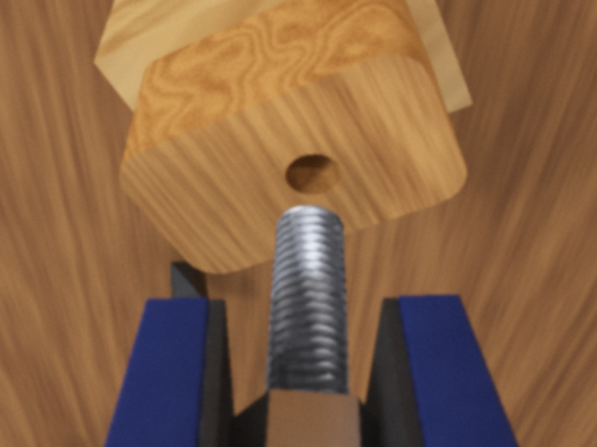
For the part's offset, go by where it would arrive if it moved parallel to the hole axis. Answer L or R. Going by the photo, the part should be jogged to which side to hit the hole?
R
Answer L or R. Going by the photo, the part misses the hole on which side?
L
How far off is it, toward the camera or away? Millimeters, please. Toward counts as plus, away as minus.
+10.5 mm
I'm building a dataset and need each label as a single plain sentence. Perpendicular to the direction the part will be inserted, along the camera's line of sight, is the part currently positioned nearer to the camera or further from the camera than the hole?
It is positioned nearer to the camera.
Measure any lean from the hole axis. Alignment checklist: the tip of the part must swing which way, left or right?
left
